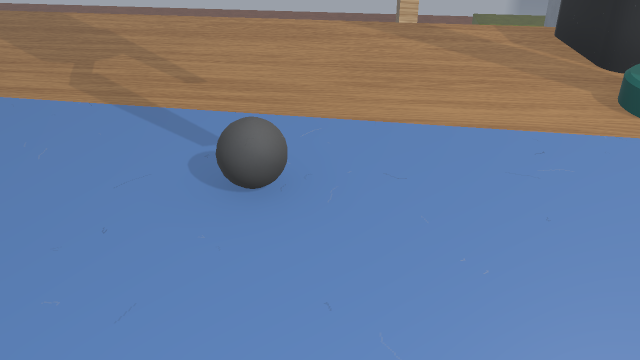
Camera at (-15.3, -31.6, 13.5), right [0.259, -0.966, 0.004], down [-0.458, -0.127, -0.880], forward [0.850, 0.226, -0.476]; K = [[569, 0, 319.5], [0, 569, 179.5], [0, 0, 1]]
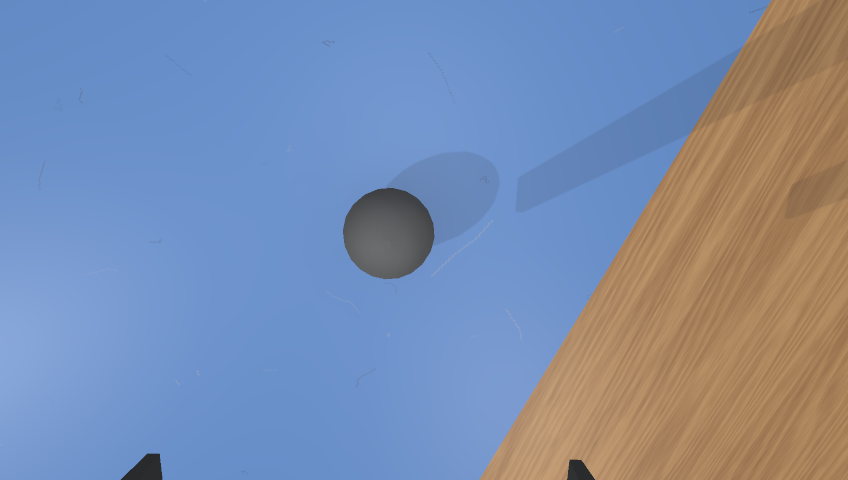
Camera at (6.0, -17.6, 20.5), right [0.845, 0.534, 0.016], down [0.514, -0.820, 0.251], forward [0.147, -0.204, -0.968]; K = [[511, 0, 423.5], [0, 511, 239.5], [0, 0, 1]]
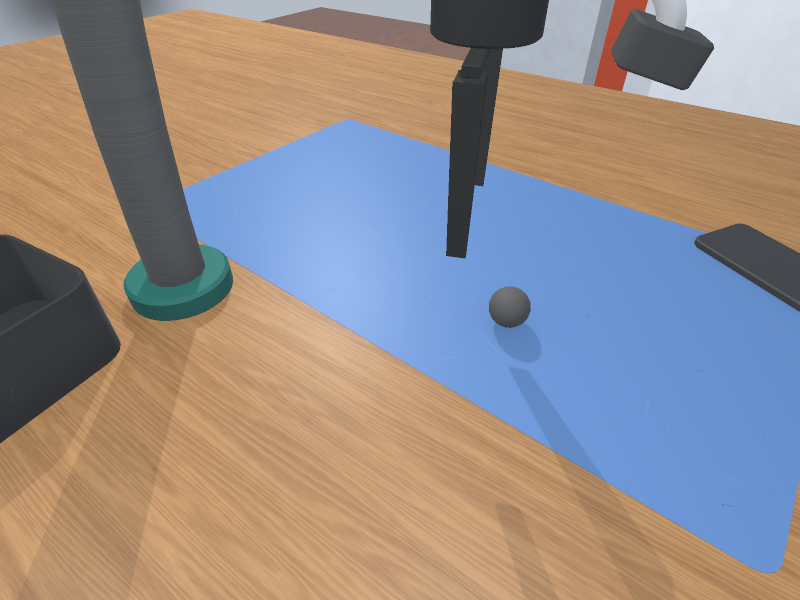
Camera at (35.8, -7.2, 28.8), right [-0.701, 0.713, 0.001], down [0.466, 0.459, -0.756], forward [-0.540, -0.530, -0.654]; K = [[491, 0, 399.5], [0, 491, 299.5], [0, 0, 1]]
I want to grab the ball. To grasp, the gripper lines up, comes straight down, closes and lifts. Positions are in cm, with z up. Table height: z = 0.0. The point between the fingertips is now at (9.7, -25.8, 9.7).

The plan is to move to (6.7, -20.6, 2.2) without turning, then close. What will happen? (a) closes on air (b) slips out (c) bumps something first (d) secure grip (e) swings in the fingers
b

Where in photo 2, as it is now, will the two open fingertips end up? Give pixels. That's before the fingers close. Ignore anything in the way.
(247, 184) and (526, 192)

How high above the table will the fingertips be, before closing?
2.2 cm
